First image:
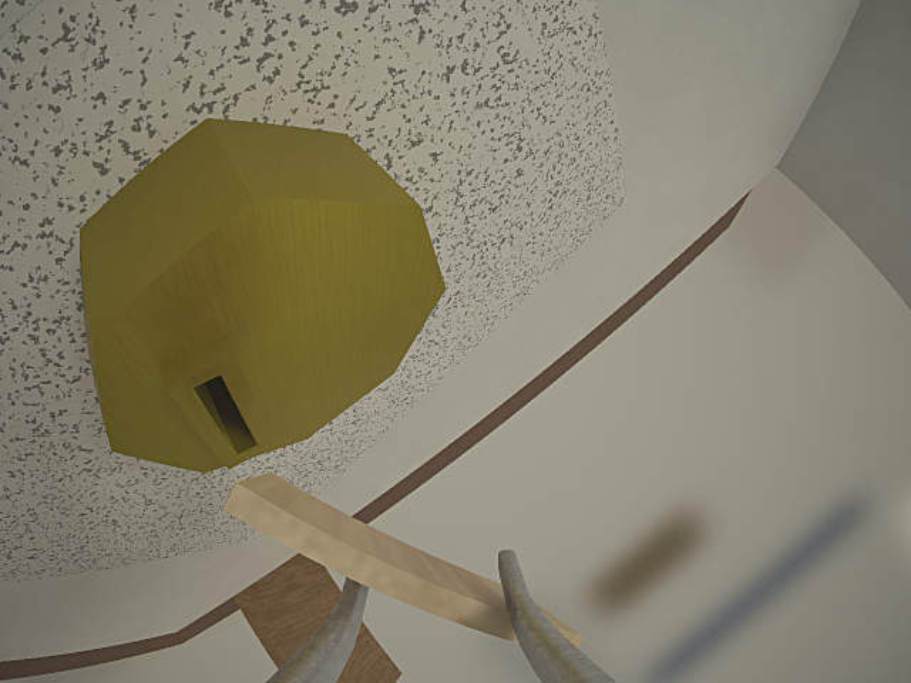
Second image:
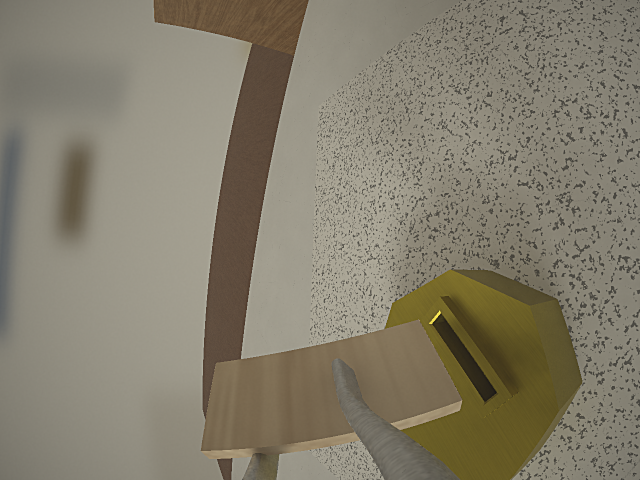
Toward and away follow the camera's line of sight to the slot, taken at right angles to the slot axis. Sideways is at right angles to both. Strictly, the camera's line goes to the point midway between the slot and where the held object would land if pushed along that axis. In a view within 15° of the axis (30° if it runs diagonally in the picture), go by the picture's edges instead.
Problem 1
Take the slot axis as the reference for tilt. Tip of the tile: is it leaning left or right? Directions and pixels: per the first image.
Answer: Left.
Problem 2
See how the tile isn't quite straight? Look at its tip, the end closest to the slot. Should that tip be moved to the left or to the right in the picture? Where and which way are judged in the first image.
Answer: Right
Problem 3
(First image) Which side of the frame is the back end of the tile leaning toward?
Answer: Right
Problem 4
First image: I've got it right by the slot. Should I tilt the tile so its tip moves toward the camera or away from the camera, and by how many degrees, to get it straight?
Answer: Tip away from the camera, 11°
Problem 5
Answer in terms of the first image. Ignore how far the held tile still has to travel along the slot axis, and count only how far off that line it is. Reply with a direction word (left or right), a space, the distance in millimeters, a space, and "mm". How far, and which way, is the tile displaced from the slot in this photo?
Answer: left 2.4 mm
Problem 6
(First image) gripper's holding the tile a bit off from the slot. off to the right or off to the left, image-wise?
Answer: to the left
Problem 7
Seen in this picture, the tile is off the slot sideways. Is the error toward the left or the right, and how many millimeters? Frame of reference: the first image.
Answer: Toward the left, 2.4 mm
